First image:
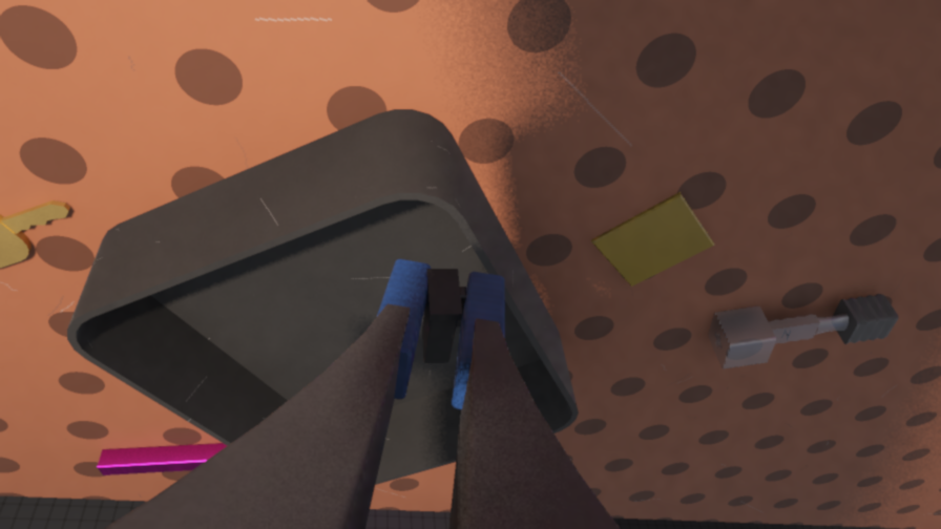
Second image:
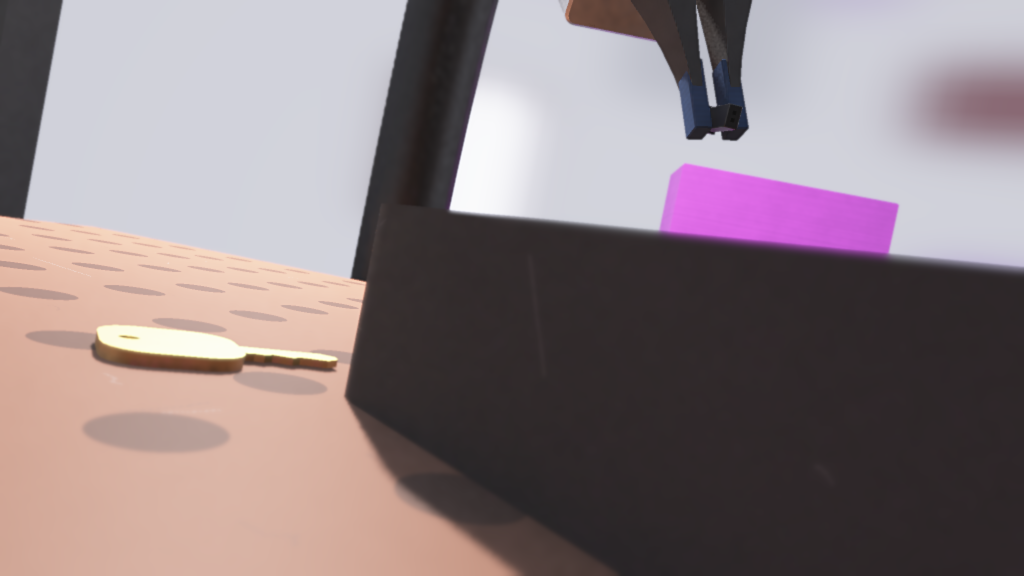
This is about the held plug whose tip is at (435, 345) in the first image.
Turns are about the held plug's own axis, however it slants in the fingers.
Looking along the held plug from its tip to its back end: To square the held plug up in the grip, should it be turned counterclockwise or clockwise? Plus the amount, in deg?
12 degrees counterclockwise
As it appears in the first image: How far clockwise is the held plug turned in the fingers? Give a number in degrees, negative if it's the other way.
-12
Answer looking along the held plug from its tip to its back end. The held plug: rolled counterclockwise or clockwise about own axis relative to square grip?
clockwise
